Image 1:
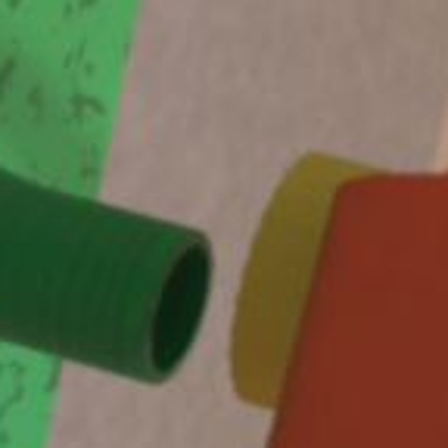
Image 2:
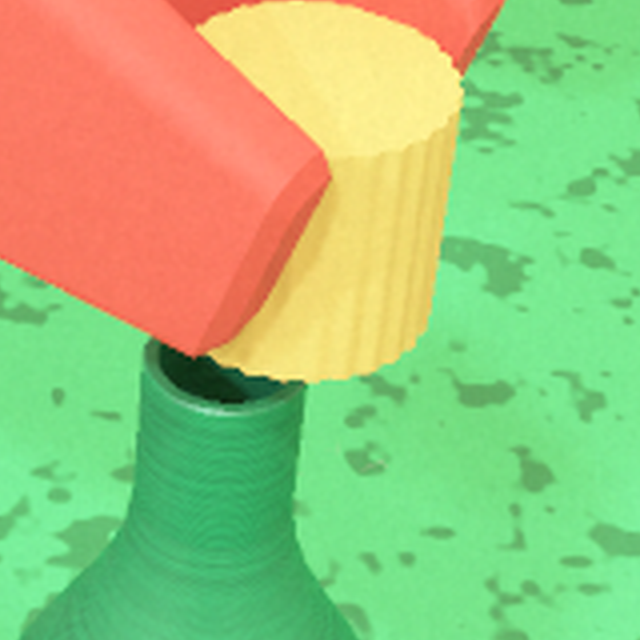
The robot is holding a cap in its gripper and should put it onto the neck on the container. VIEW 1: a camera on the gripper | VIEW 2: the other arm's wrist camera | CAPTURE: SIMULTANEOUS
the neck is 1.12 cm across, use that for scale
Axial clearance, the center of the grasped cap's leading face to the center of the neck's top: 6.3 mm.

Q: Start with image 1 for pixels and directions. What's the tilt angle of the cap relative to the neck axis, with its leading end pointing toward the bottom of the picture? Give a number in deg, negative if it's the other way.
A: 0
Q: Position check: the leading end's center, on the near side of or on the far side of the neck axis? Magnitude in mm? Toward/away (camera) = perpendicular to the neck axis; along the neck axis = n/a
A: far side, 0.1 mm
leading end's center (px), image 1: (283, 277)
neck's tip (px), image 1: (180, 308)
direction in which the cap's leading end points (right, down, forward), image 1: [-0.96, -0.27, 0.12]
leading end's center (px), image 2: (292, 294)
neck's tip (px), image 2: (225, 359)
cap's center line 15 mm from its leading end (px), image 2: (313, 102)
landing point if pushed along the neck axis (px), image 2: (284, 369)
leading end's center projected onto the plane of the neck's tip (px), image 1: (197, 253)
